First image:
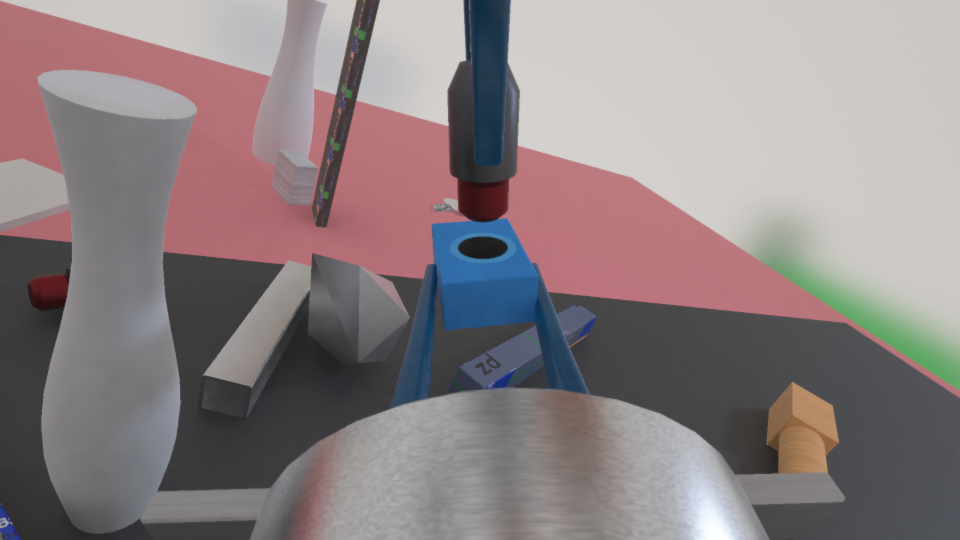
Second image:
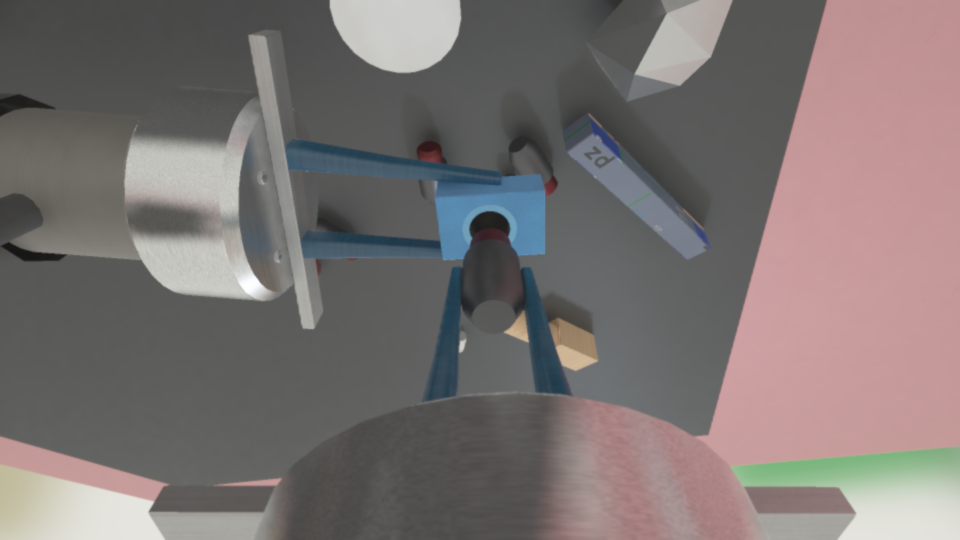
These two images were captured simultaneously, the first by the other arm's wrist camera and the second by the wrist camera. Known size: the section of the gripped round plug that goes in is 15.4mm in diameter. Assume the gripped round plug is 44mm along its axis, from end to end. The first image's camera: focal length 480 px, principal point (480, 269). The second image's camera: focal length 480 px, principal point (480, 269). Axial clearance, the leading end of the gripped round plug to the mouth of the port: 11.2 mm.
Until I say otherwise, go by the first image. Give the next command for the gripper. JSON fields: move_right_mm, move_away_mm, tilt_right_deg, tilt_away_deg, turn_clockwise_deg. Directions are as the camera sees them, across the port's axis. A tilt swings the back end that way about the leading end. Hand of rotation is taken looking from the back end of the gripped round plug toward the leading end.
{"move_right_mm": 0.0, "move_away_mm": 0.0, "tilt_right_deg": 0, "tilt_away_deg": 0, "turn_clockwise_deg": 0}
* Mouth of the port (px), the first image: (482, 247)
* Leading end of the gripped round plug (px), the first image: (483, 215)
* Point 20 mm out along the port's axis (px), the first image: (482, 187)
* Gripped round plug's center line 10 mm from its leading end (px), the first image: (483, 184)
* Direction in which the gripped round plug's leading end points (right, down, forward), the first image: [0.00, 0.87, 0.50]
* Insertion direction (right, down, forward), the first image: [0.00, 0.87, 0.50]
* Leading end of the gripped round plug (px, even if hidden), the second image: (490, 243)
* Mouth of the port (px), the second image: (489, 229)
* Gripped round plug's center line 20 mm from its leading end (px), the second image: (491, 273)
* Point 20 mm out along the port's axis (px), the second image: (491, 256)
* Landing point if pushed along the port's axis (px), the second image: (489, 229)
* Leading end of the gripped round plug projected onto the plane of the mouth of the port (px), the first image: (483, 247)
